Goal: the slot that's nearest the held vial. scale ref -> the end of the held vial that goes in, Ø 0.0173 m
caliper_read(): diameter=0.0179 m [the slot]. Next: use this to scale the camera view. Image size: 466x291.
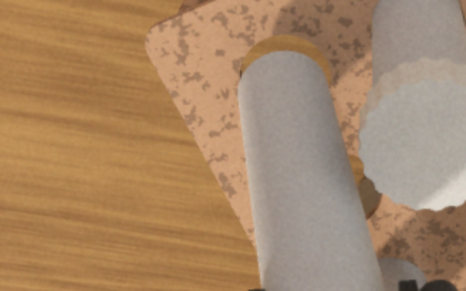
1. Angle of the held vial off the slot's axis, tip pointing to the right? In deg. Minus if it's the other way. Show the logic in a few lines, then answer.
Tip at (282, 89)
50 mm back along its center line: (314, 246)
If it were straight, that would be at (258, 225)
The difference has a component of 58.8 px to the right
At about 6.68 px/mm, that's 58.8 / 6.68 = 8.8 mm
Its tail end leans asin(8.8 / 50) = 10° that way, so its tip points to the left
Final answer: -10

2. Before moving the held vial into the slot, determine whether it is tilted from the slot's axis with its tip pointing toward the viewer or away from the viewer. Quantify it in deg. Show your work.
Tip at (282, 89)
50 mm back along its center line: (314, 246)
If it were straight, that would be at (258, 225)
The difference has a component of 13.6 px away from the viewer
At about 5.66 px/mm, that's 13.6 / 5.66 = 2.4 mm
Its tail end leans asin(2.4 / 50) = 3° that way, so its tip points toward the viewer
Final answer: toward, 3°
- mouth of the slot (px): (285, 78)
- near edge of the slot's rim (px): (292, 35)

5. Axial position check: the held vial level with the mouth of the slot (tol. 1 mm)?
no
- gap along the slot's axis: 5.6 mm
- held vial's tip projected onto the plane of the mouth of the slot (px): (284, 78)
